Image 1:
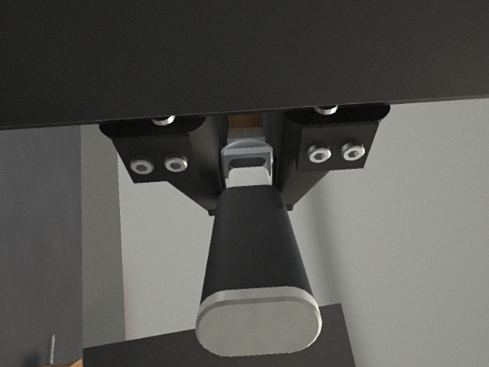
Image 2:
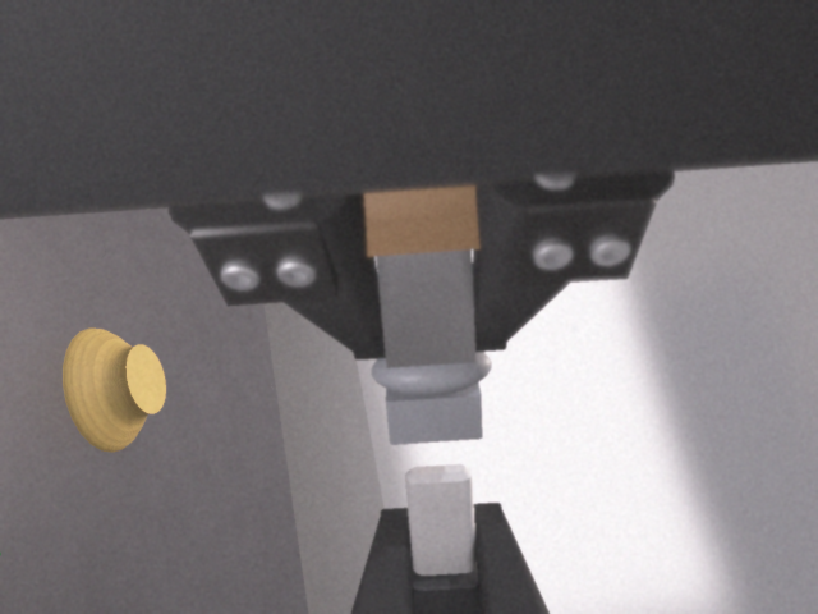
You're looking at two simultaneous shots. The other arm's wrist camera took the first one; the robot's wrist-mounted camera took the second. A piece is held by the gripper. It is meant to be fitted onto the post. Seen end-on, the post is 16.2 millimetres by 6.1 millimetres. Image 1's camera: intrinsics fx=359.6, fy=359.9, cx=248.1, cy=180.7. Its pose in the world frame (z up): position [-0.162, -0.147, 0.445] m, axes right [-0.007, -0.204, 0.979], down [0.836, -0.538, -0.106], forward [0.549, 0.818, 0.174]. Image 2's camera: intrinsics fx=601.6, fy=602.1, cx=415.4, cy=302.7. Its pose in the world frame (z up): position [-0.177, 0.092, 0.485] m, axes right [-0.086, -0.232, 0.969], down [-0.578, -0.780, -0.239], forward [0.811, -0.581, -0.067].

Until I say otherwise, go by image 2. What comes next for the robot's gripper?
It's lined up and straight, so slide it straight on.
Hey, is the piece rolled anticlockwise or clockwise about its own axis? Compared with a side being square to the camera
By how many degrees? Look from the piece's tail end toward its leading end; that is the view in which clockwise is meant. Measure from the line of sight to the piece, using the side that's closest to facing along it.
0°
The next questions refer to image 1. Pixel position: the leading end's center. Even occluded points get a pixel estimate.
(247, 165)
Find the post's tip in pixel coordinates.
(248, 173)
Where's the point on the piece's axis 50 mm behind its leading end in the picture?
(246, 141)
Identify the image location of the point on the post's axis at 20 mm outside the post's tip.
(247, 160)
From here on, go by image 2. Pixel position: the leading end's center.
(435, 429)
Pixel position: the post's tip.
(438, 469)
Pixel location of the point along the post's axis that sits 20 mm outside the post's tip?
(433, 395)
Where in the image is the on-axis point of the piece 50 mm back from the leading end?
(421, 218)
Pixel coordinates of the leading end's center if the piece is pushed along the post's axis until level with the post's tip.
(438, 469)
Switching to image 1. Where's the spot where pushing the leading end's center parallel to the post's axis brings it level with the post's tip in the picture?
(248, 173)
